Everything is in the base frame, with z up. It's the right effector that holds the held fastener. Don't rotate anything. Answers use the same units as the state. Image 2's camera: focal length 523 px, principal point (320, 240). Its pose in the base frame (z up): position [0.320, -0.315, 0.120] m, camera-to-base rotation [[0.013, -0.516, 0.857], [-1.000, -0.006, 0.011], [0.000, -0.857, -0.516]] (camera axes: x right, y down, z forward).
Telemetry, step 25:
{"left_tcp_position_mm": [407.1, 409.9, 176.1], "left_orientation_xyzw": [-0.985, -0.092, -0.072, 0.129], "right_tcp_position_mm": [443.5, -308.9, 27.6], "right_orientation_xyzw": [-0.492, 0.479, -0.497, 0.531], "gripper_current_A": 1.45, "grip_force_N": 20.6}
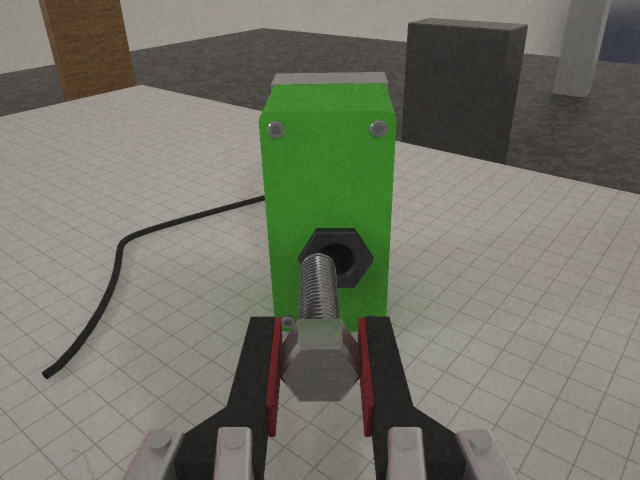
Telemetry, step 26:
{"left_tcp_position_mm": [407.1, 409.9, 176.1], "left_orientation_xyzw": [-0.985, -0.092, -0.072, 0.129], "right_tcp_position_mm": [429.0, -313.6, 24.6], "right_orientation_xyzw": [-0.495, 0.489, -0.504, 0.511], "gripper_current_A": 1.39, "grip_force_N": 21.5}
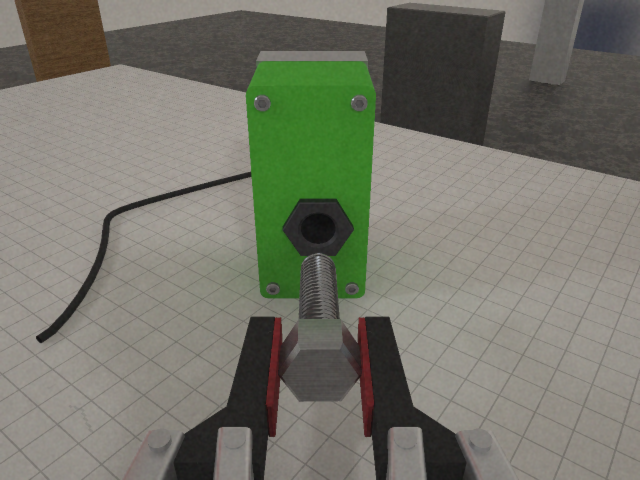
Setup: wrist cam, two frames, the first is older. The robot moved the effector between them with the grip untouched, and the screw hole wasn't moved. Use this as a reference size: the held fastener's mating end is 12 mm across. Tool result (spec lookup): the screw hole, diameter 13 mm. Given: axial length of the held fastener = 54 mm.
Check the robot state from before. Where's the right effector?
[429.0, -313.6, 24.6]

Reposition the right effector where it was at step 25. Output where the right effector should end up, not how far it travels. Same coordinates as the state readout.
[443.5, -308.9, 27.6]

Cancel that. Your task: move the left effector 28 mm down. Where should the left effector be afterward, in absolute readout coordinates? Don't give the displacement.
[407.1, 409.9, 148.1]
